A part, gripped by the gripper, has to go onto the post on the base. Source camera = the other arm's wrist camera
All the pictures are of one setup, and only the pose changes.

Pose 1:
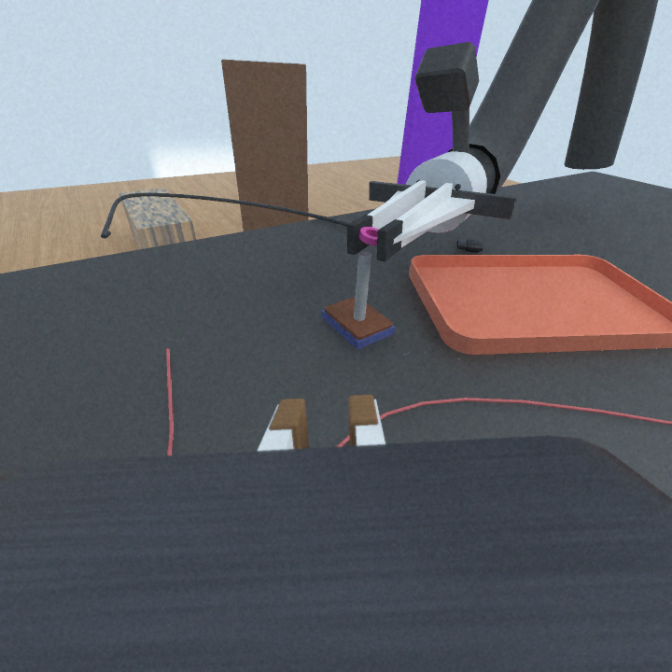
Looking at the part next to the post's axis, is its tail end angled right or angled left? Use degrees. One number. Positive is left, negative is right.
-9.4

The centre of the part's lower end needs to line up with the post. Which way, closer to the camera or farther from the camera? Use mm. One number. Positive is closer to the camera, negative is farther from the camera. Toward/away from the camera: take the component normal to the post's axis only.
-2.0

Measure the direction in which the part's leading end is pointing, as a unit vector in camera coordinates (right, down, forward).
[-0.20, 0.72, 0.66]

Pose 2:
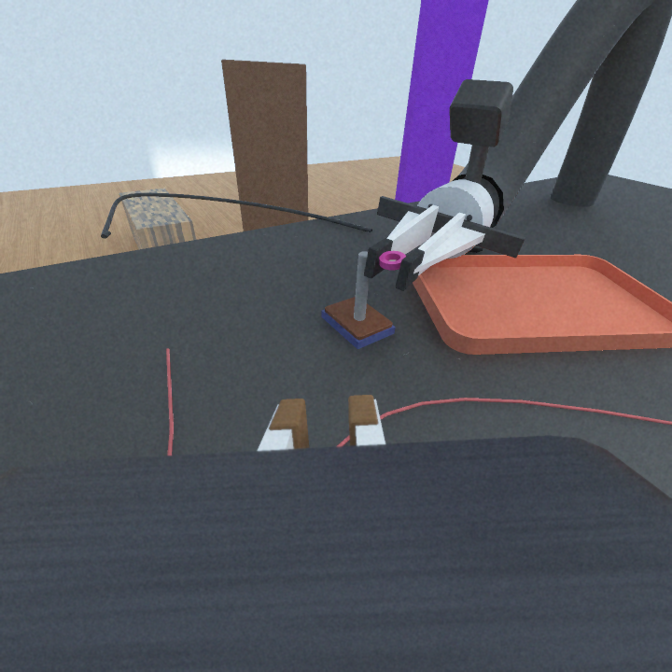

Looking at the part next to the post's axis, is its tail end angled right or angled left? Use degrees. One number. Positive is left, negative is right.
7.2

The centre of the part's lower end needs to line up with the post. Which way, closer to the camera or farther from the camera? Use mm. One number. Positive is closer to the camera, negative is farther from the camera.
-15.3

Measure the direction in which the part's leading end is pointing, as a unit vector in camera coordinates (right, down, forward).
[0.09, 0.75, 0.66]

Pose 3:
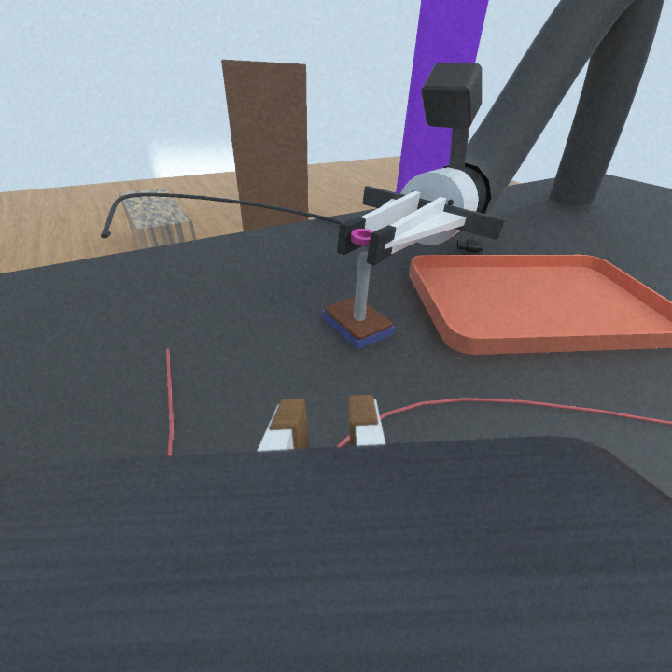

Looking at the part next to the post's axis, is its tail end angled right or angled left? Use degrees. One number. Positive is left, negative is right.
-2.0

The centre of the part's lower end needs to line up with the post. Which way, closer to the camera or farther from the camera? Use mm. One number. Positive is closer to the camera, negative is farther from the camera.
-3.8

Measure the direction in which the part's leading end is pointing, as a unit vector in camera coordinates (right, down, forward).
[-0.08, 0.76, 0.65]

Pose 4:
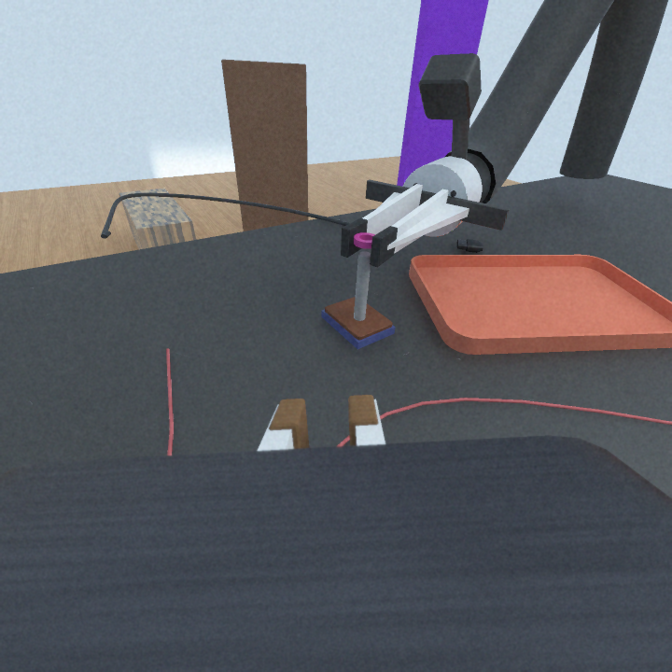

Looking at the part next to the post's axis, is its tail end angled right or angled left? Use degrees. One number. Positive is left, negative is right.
0.0

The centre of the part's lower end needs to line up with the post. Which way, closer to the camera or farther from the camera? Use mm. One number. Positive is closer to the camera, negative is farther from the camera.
0.2

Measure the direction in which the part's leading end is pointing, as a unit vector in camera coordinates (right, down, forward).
[-0.05, 0.79, 0.61]

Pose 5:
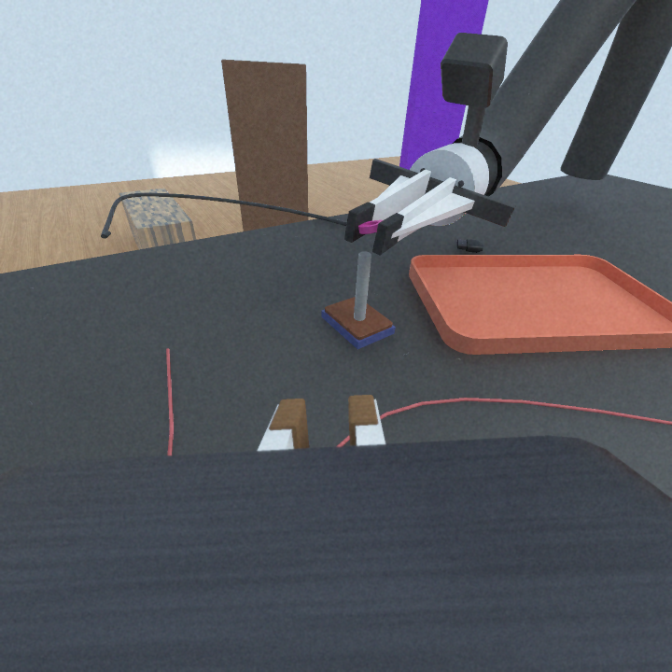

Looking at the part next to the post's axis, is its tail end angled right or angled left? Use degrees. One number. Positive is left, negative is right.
14.9

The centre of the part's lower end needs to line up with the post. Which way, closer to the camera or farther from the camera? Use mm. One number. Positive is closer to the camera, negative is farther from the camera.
-3.1

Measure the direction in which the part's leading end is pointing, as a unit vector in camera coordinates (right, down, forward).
[0.20, 0.87, 0.45]

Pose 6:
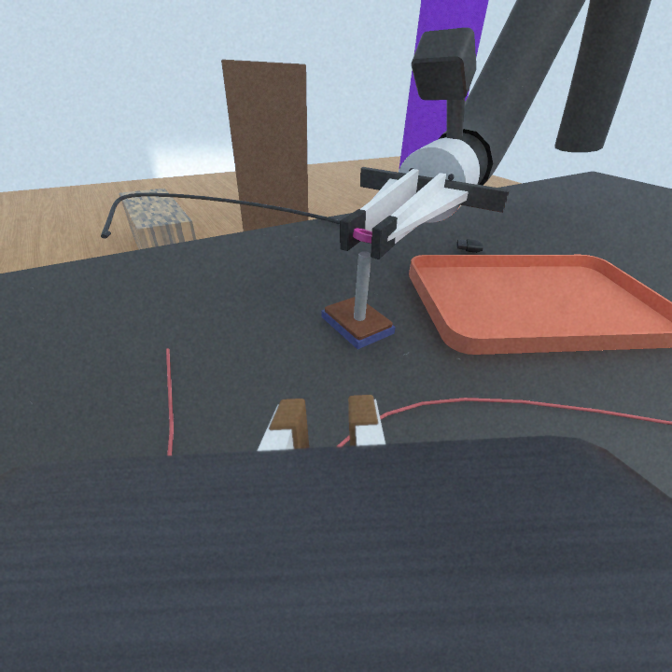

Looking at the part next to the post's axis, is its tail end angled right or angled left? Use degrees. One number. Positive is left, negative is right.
-10.1

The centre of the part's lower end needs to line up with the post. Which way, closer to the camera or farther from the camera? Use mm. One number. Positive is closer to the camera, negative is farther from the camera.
-4.2

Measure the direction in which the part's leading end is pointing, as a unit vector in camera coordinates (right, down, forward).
[-0.23, 0.85, 0.47]

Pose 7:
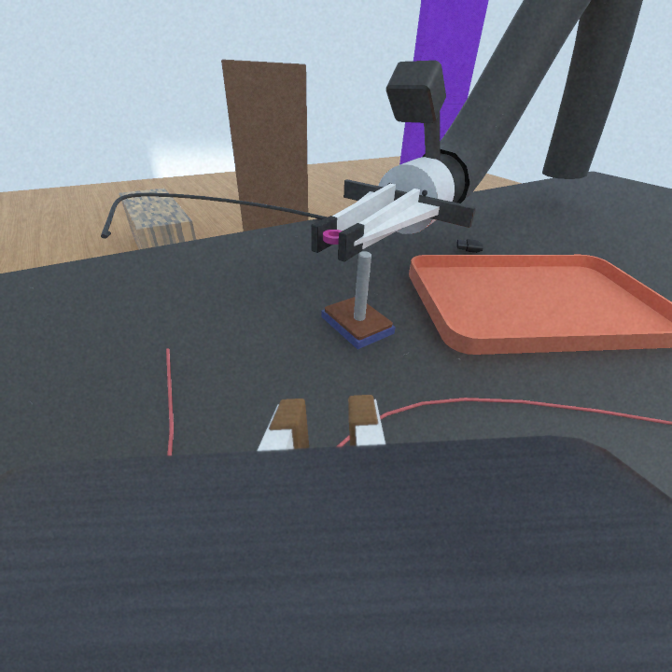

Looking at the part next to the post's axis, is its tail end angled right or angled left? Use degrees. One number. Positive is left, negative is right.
0.0

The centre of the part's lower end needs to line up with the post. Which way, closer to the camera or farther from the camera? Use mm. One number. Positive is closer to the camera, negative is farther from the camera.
13.9

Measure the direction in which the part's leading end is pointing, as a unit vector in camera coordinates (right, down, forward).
[-0.05, 0.79, 0.61]

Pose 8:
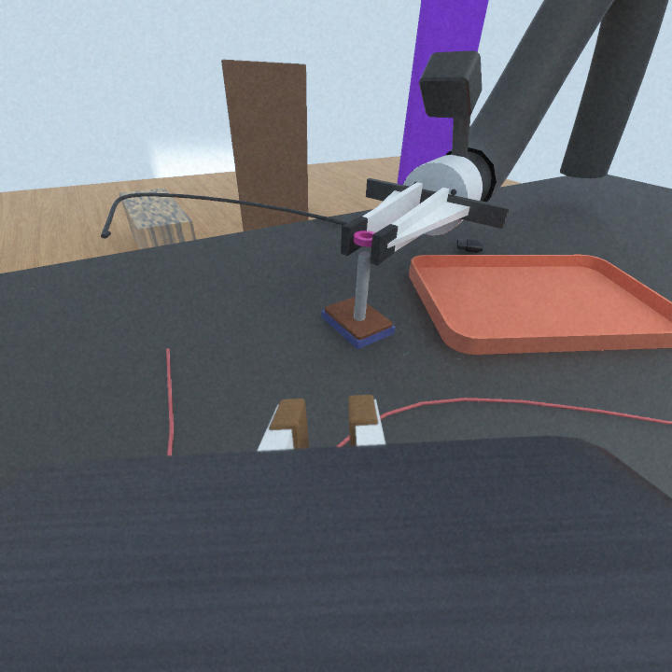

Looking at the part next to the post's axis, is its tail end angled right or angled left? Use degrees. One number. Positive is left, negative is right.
0.0

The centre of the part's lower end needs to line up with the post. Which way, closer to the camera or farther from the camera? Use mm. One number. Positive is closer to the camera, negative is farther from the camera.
0.0

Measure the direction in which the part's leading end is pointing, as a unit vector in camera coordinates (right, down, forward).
[-0.05, 0.79, 0.61]
